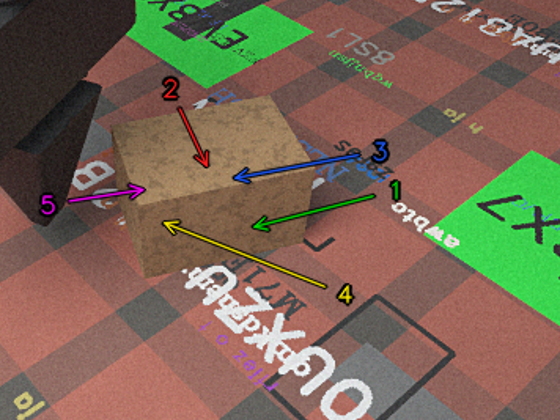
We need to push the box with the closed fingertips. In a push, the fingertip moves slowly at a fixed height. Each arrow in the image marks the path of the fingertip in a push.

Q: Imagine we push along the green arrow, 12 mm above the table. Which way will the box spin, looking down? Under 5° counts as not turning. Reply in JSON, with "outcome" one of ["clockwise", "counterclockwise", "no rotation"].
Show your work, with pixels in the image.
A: The push goes from [373, 196] to [254, 226].
In the image, it goes mostly left.
The center of mass is at [208, 185]. Projected to the push's height, it's at [207, 198].
The push's line passes below the center of mass.
Pushing left, below the center of mass, turns it clockwise.
Answer: {"outcome": "clockwise"}
